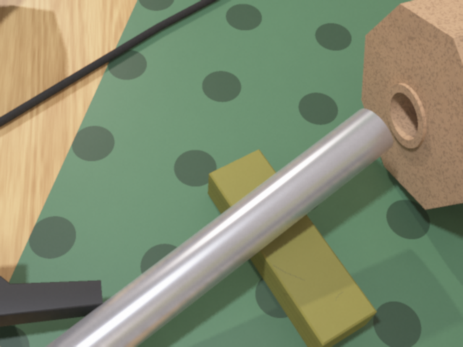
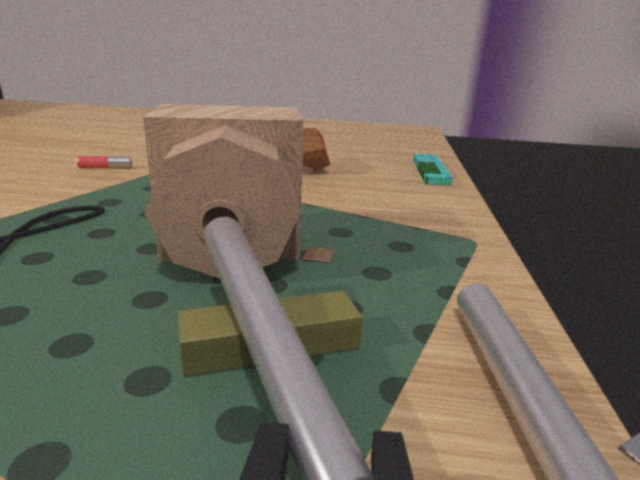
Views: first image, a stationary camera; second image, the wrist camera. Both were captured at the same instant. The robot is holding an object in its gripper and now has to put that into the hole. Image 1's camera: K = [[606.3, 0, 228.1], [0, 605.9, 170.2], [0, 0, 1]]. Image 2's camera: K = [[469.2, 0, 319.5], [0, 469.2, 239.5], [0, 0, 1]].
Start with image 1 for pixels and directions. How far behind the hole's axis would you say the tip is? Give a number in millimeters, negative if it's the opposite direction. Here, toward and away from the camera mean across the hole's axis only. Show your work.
Image 1: tip at (375, 129), hole at (403, 116)
Image 2: tip at (222, 233), hole at (220, 223)
Let g be the gap along the axis, d the offset away from image 1's camera, and s the offset downward in image 1
s ≈ 1.4 mm
In image 1 it looks 9.9 mm out along the axis: 0.87 g + 0.49 d = 9.9
In image 2 it looks 4.0 mm out along the axis: 0.38 g + 0.89 d + 0.24 s = 4.0
Solving: g = 11.9 mm, d = -1.0 mm
Answer: -1.0
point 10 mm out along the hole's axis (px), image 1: (377, 123)
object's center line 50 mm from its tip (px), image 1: (259, 218)
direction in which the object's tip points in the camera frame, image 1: [0.79, -0.58, 0.20]
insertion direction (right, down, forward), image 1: [0.94, -0.27, 0.22]
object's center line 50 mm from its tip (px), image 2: (255, 303)
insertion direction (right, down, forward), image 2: [-0.12, -0.40, 0.91]
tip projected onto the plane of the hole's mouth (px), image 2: (224, 223)
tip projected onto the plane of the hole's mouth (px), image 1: (406, 119)
